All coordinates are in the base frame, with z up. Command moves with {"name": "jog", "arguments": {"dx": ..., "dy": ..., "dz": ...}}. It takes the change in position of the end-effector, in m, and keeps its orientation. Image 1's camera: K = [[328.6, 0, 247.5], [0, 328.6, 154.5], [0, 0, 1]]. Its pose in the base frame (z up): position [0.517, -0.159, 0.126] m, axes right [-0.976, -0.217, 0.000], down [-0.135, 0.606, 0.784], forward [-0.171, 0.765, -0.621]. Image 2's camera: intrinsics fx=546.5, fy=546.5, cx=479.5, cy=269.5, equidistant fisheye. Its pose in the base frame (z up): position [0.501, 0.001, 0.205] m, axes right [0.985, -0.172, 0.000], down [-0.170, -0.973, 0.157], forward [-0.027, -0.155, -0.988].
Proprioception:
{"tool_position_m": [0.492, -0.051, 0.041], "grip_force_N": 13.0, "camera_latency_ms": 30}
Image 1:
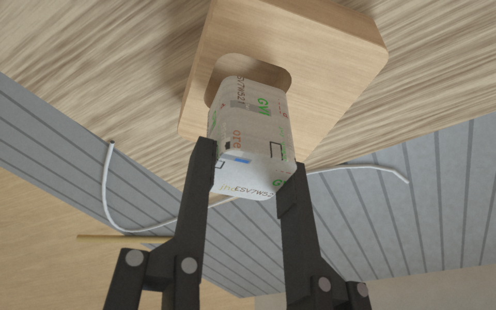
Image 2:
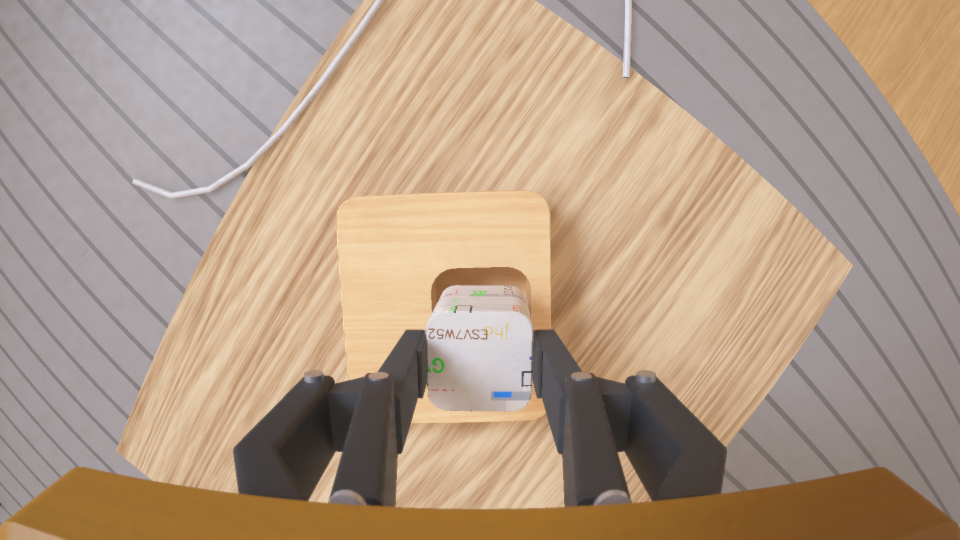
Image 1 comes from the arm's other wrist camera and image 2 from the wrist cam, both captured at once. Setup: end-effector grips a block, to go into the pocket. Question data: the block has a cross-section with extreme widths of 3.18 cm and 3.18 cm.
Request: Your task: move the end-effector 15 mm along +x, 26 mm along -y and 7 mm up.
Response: {"name": "jog", "arguments": {"dx": 0.015, "dy": -0.026, "dz": 0.007}}

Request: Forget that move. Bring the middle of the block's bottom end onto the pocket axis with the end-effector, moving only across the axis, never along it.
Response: {"name": "jog", "arguments": {"dx": 0.000, "dy": 0.001, "dz": 0.000}}
